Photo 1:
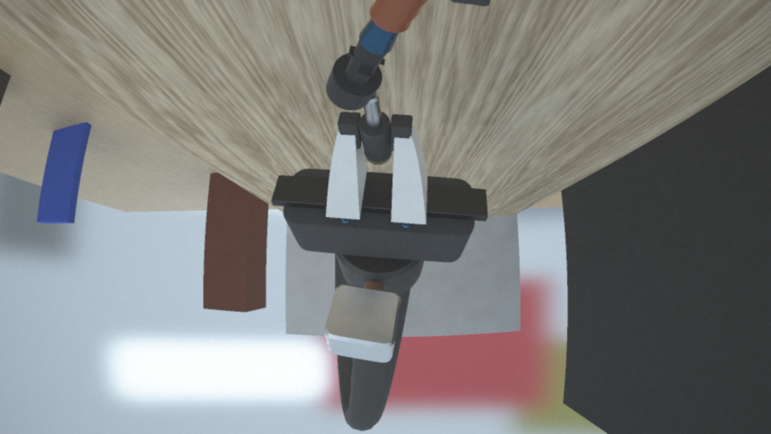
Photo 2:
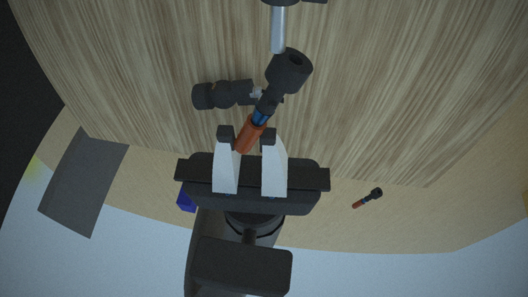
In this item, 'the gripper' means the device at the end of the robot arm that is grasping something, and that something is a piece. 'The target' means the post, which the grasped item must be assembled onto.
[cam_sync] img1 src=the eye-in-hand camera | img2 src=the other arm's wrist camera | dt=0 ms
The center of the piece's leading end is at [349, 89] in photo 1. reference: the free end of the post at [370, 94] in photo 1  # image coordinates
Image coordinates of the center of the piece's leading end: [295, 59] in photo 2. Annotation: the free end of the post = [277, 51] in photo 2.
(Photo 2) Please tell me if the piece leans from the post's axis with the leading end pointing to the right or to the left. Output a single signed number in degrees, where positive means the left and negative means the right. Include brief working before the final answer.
Leading end at [295, 59]
50 mm back along its center line: [252, 129]
If it were straight, that would be at [286, 131]
The difference has a component of 33.6 px to the left
At about 1.82 px/mm, that's 33.6 / 1.82 = 18.5 mm
Its rear end leans asin(18.5 / 50) = 22° that way, so its leading end points to the right
=> -22
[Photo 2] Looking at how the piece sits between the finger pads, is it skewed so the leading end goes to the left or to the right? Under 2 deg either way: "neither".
Right
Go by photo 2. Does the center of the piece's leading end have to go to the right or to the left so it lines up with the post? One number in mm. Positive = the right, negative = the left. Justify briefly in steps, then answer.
Leading end at [295, 59], post at [277, 51]
Gap along the axis ≈ 3.2 mm
Pushed straight on, it lands at [296, 52]
Its miss has a component of 19.2 px to the right
Scale that way ≈ 2.57 px/mm
Offset = 19.2 / 2.57 = 7.5 mm
=> -7.5
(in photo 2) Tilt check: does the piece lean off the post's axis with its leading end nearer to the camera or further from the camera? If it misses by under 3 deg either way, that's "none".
Further
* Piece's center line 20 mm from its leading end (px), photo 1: [364, 60]
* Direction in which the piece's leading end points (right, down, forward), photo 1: [-0.34, 0.13, 0.93]
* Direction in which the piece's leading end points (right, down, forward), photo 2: [0.38, -0.50, -0.78]
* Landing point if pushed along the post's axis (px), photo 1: [350, 94]
